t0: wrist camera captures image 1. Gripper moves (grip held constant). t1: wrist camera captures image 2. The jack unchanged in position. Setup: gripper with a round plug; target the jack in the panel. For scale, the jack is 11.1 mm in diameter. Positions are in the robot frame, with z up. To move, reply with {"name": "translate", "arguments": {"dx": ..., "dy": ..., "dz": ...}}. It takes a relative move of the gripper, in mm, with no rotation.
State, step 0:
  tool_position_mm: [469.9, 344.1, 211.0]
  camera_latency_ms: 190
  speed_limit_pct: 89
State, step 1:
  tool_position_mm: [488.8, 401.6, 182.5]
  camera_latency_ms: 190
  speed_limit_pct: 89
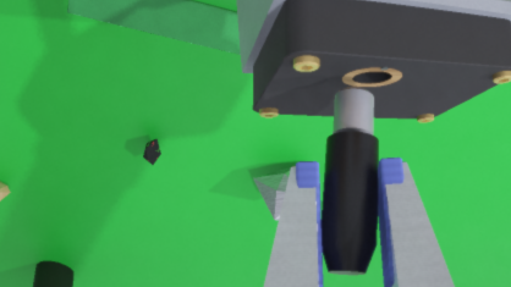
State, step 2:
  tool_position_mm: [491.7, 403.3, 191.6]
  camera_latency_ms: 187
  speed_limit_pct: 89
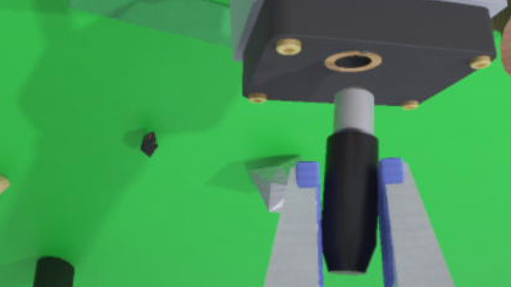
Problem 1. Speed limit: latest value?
89%
